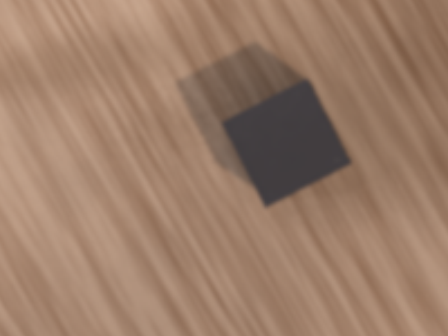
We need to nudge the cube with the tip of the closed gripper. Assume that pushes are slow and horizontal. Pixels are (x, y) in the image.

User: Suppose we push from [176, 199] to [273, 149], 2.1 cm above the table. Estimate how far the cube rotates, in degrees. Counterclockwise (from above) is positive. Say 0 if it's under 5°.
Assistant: 0
